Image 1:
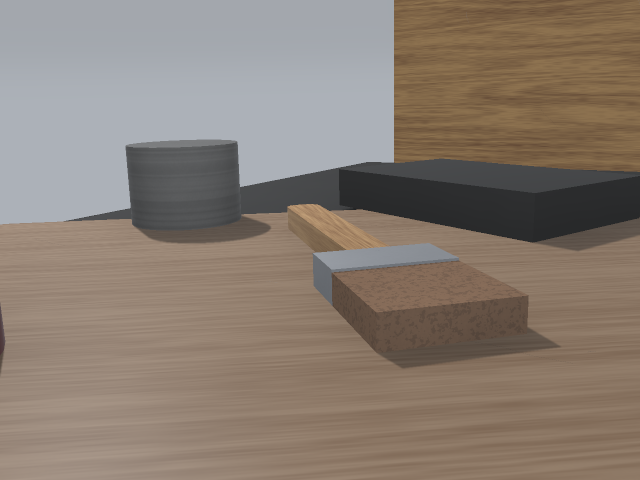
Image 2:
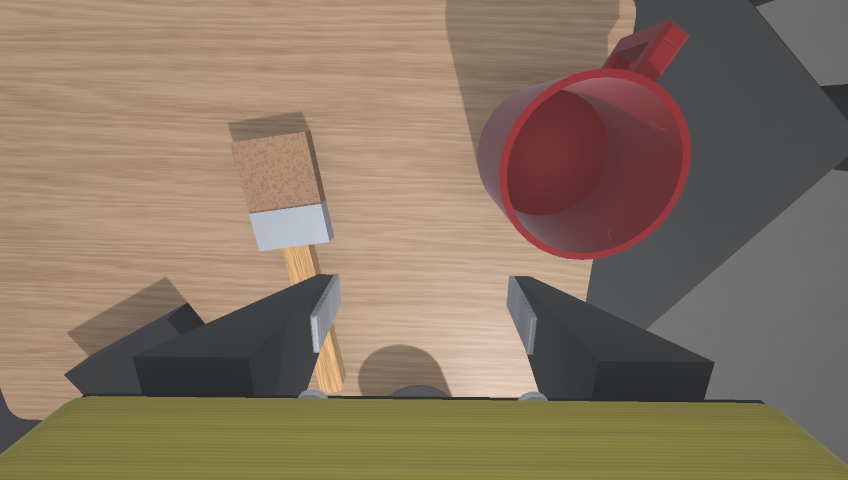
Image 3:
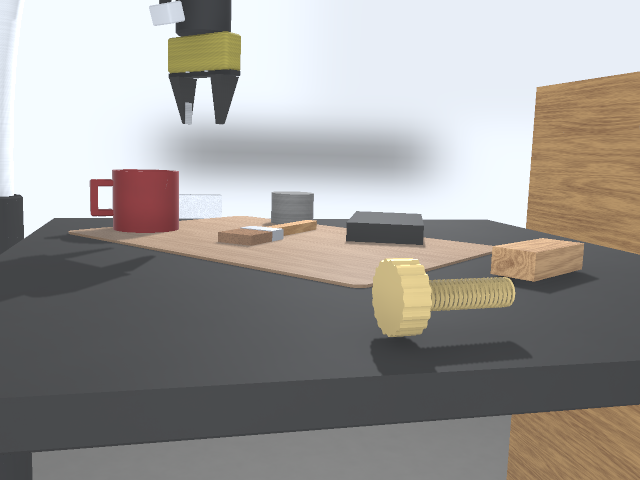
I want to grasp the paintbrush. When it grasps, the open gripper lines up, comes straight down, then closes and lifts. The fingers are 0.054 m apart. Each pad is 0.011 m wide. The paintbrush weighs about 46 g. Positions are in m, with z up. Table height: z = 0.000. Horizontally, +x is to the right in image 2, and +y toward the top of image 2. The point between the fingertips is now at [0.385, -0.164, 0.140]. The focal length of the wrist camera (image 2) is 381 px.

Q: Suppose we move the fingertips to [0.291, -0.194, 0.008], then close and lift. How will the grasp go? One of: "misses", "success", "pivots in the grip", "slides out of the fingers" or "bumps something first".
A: bumps something first
